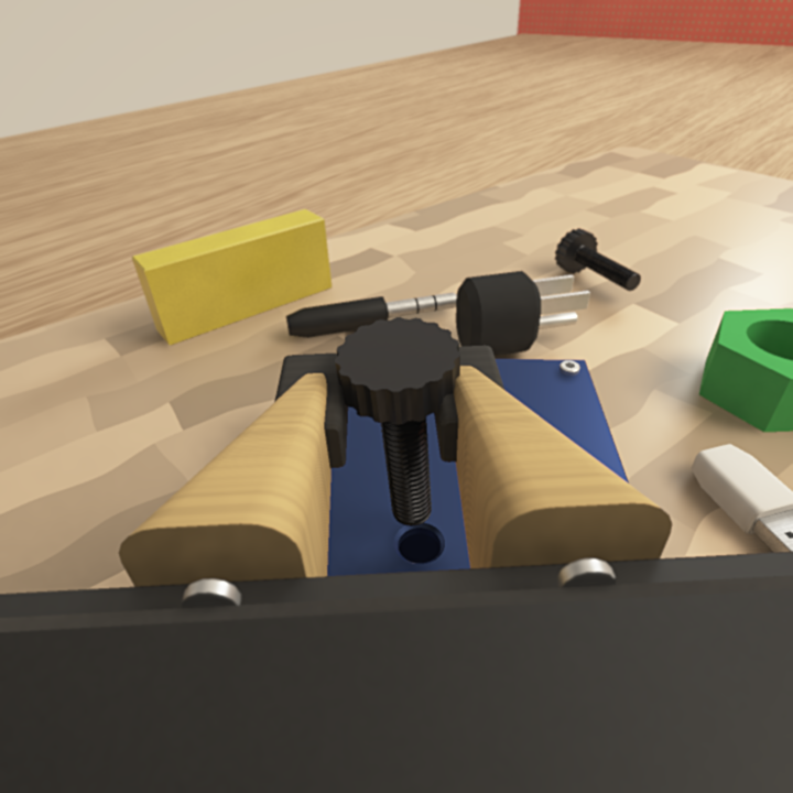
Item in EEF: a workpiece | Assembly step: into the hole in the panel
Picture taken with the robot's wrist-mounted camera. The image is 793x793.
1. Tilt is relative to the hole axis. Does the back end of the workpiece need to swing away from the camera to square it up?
Yes
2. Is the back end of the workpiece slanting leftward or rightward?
It slants leftward.
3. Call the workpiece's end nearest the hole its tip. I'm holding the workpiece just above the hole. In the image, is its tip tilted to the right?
Yes
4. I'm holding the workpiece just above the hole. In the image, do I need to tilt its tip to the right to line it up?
No
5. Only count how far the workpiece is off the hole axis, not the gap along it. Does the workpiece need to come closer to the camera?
Yes.
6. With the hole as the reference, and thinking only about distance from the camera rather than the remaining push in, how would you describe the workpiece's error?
Further from the camera than the target
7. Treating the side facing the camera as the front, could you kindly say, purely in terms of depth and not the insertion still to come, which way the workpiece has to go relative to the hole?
Toward the front
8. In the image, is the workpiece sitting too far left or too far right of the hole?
Left
